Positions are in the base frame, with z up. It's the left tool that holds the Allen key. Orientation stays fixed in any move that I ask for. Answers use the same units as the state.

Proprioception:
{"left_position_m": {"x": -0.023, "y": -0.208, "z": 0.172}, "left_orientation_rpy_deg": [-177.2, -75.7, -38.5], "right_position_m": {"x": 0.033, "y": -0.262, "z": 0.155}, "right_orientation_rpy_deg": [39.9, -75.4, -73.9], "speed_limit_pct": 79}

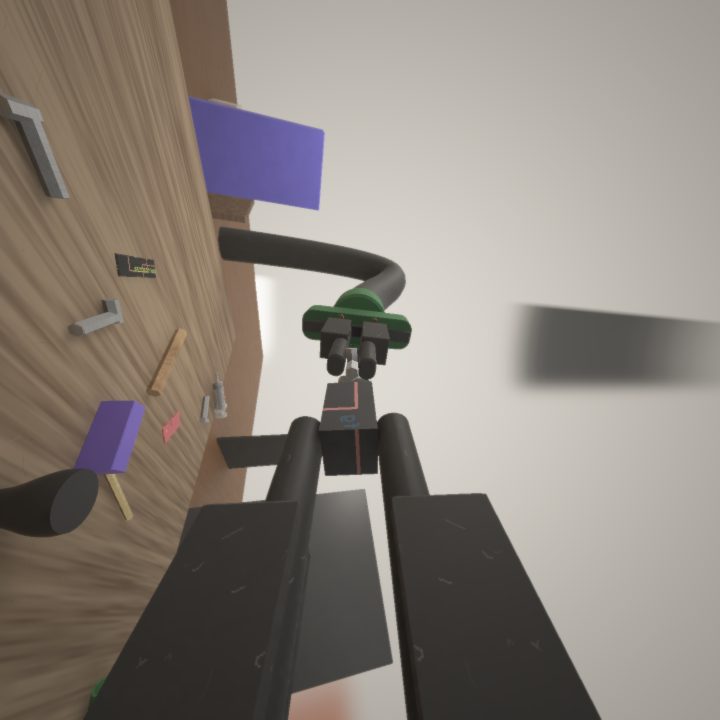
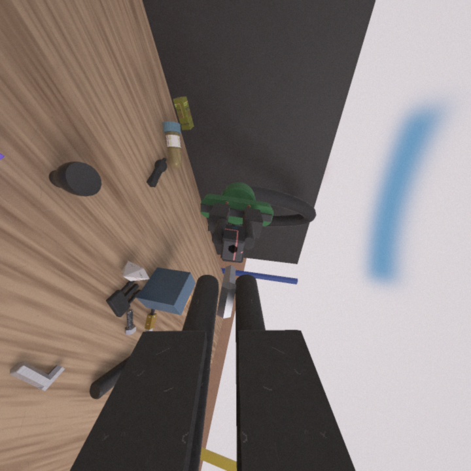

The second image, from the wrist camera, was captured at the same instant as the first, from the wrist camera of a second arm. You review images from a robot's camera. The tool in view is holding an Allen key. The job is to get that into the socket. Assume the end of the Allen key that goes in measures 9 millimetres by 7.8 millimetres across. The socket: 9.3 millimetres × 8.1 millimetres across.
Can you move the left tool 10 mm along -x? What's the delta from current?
{"x": -0.010, "y": 0.000, "z": 0.000}
